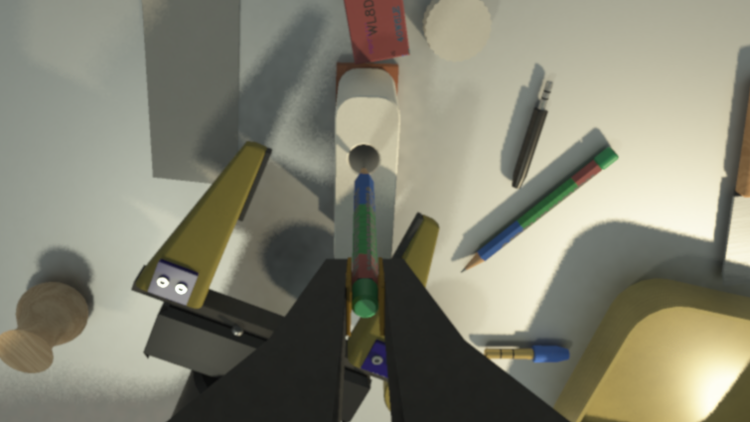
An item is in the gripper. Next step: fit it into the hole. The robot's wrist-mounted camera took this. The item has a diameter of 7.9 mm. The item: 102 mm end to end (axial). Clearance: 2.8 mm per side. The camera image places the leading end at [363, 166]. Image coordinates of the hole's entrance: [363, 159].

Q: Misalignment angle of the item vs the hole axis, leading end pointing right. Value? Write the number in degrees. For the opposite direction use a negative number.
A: 0.0
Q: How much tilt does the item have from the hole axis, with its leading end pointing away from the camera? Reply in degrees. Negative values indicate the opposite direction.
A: 0.0
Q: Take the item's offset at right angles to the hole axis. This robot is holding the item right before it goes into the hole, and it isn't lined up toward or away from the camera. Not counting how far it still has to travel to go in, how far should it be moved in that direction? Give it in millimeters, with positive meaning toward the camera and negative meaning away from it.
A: +2.8 mm
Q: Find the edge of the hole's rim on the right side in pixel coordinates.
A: [379, 159]
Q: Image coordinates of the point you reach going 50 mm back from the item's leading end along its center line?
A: [364, 221]
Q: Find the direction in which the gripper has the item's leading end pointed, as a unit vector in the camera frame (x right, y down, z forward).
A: [0.00, -0.50, 0.86]
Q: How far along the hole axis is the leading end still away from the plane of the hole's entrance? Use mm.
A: 1.2 mm
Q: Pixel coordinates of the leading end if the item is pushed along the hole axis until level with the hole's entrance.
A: [363, 165]
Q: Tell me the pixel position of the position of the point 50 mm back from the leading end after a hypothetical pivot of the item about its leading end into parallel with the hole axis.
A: [364, 221]
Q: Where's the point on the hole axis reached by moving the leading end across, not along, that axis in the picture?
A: [363, 160]
